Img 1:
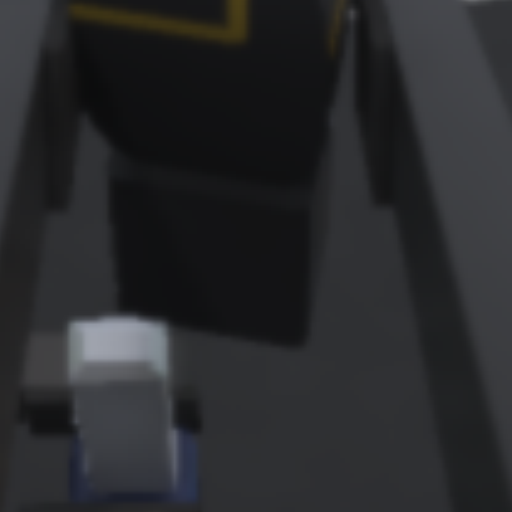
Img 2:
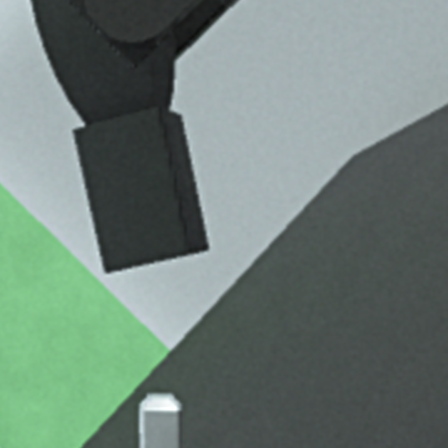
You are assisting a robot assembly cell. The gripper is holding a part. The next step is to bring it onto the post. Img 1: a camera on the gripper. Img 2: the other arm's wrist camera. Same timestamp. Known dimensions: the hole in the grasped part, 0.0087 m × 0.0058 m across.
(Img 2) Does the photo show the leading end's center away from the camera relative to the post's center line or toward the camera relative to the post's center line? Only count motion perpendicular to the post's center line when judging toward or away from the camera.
Away

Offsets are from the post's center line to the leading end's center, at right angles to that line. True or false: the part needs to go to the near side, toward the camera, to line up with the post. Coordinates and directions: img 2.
True

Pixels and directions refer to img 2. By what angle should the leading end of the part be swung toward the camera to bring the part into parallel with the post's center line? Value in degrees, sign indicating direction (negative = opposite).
0

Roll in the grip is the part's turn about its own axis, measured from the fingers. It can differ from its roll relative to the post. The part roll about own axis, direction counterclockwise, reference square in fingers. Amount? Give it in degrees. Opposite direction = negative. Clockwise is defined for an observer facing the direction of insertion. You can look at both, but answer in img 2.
-13

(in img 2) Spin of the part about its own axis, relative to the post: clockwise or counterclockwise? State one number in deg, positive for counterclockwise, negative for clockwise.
-13

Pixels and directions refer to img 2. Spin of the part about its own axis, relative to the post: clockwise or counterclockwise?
Clockwise
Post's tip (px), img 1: (116, 345)
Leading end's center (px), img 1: (224, 268)
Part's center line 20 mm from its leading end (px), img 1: (221, 112)
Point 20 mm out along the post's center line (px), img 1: (104, 257)
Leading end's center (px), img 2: (158, 262)
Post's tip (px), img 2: (160, 396)
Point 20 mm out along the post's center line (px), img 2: (160, 236)
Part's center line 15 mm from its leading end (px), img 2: (134, 147)
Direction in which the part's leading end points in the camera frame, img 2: [0.22, 0.96, 0.16]
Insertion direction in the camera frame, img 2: [0.00, 0.99, 0.17]
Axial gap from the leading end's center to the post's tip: 16.8 mm
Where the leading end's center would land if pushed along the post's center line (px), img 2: (159, 388)
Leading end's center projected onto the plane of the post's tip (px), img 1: (225, 341)

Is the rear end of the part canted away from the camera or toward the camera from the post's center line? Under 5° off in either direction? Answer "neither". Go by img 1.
Away

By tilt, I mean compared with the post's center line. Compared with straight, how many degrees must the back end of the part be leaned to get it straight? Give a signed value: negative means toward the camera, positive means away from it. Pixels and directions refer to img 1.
-12°
